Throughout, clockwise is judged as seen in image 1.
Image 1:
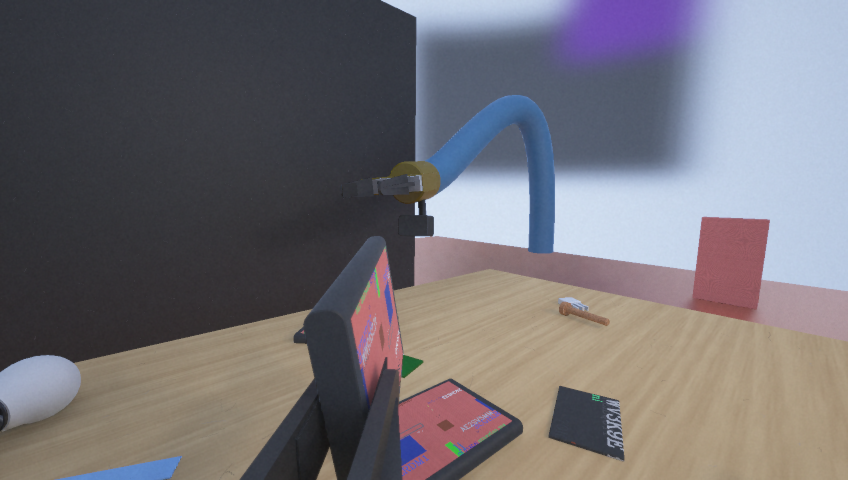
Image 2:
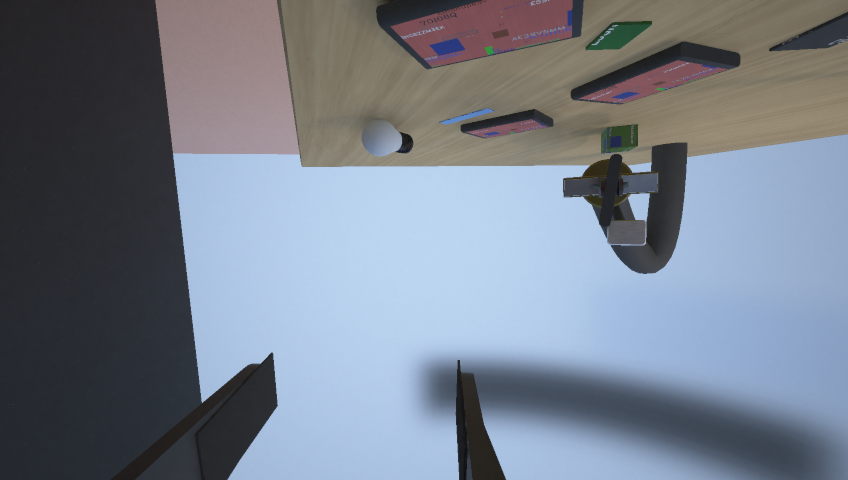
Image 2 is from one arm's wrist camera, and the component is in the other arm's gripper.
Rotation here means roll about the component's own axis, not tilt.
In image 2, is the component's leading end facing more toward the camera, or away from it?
toward
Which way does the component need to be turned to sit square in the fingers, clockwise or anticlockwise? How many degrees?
9° clockwise
